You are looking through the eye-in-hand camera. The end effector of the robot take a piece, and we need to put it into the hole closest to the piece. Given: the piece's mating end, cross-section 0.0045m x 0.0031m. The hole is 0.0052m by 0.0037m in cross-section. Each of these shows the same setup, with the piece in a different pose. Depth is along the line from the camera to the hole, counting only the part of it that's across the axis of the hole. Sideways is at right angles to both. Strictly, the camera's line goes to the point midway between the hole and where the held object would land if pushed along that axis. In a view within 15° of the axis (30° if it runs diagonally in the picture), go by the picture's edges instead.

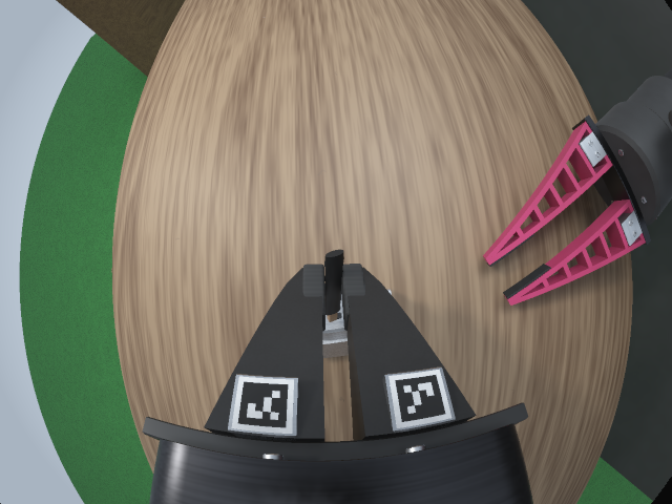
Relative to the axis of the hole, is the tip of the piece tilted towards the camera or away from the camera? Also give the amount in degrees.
Towards, 2.6°
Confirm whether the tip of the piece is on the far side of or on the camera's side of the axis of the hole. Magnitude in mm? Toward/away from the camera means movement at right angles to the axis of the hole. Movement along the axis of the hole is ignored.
Camera's side, 3 mm

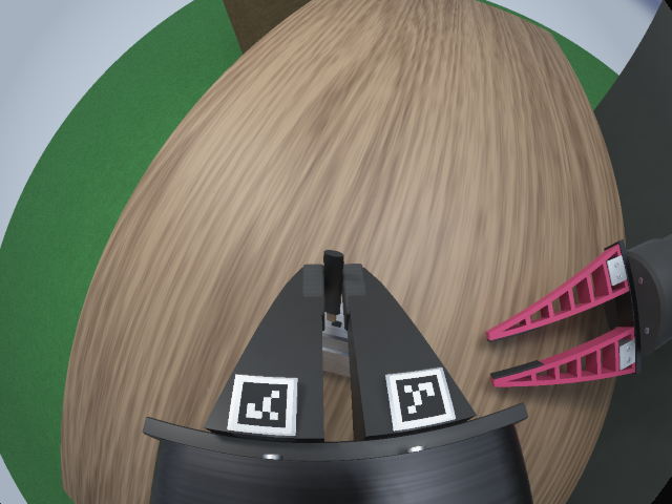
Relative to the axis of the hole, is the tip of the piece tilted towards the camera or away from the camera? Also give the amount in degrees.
Away, 2.1°
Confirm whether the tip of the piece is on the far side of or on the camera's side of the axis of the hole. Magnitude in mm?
0 mm

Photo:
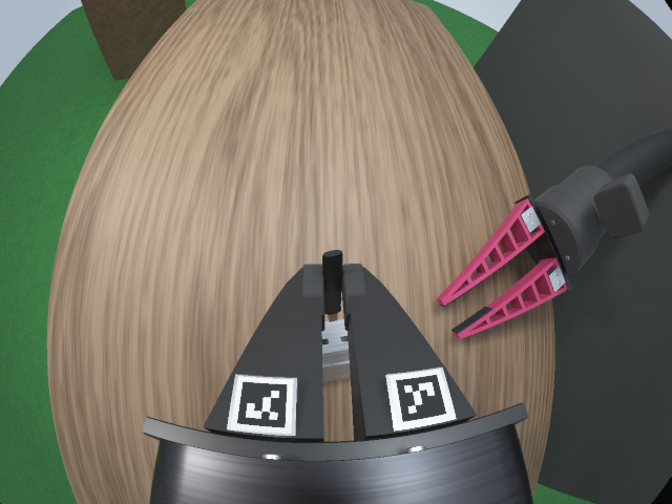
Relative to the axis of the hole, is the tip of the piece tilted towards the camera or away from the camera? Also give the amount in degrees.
Away, 1.4°
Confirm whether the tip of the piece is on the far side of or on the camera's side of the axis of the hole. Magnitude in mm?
Far side, 1 mm

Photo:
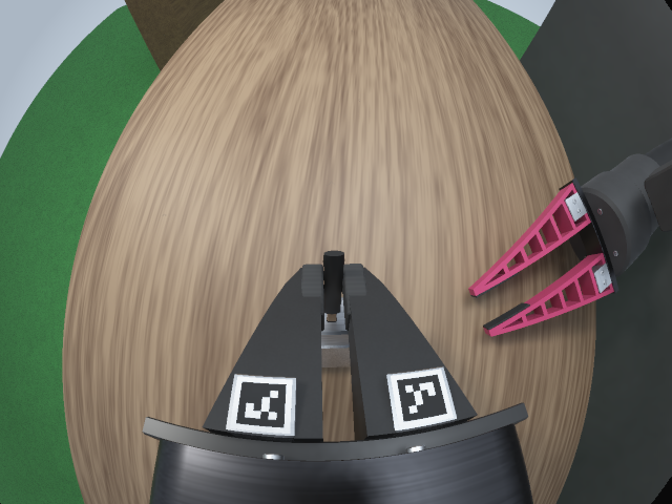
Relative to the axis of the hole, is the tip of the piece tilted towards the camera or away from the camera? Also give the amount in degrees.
0.0°
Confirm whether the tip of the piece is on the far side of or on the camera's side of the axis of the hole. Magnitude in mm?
0 mm

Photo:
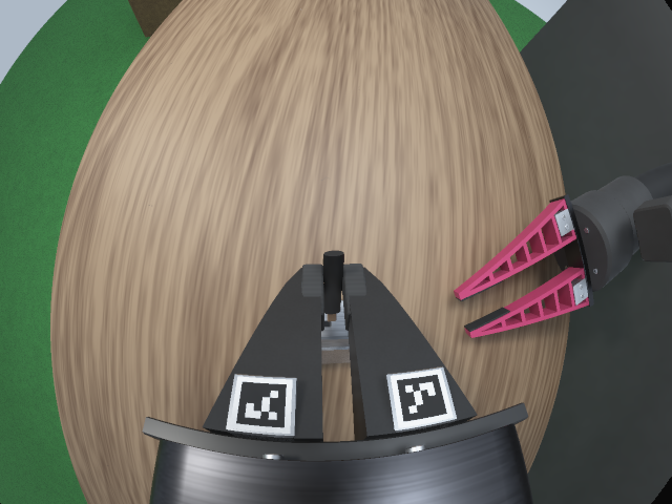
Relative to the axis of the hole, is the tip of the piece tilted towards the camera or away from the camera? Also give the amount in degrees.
Towards, 5.8°
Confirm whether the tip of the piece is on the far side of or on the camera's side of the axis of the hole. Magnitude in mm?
0 mm

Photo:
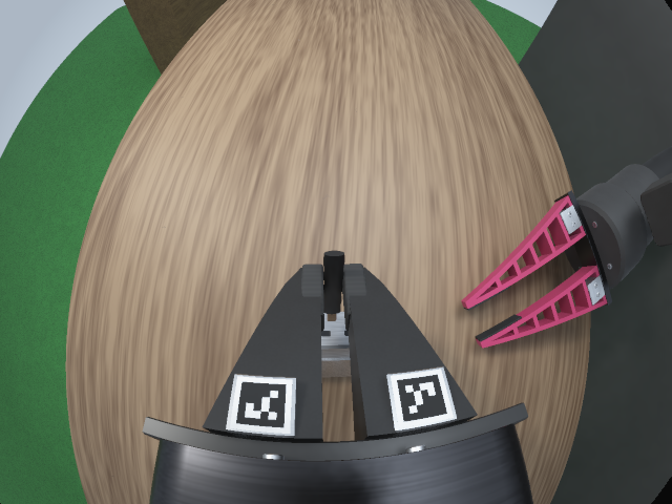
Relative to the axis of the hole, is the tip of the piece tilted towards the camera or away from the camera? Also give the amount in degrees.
Away, 0.1°
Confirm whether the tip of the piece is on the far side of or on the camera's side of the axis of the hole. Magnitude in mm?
Far side, 3 mm

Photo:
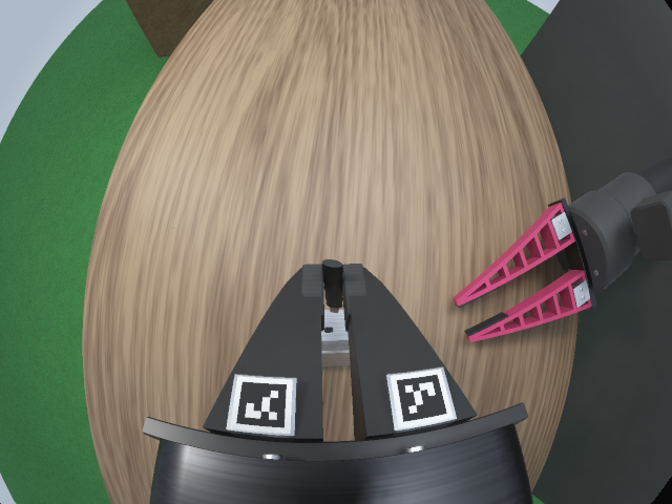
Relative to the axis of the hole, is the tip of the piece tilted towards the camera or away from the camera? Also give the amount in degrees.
Away, 8.3°
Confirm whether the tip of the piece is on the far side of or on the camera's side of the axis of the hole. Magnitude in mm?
0 mm

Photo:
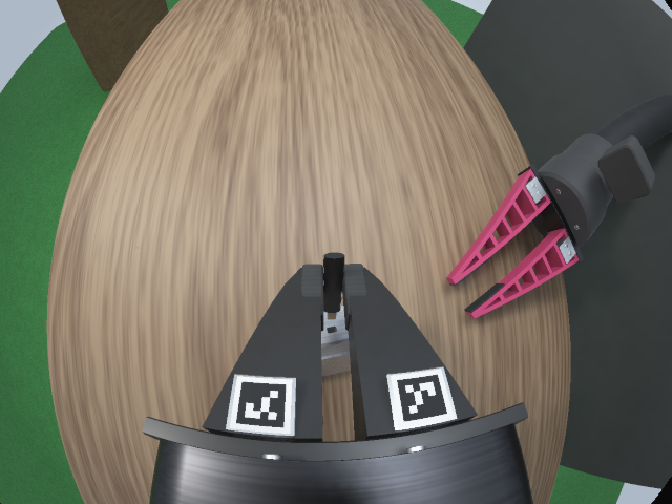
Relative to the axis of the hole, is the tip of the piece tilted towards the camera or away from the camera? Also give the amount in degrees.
Away, 3.0°
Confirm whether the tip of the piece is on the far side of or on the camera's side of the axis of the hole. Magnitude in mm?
Far side, 3 mm
